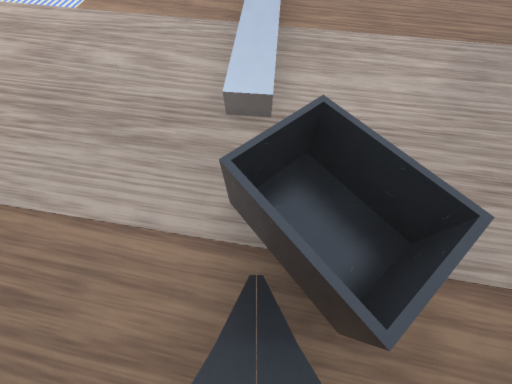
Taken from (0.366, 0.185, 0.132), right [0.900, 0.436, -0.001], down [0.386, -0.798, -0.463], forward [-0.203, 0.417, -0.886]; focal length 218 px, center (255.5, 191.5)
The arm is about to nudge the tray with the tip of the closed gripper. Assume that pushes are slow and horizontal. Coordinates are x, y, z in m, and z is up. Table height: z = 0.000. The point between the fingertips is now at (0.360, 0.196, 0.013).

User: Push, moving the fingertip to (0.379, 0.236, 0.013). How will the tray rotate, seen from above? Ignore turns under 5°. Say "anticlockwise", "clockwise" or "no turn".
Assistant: no turn
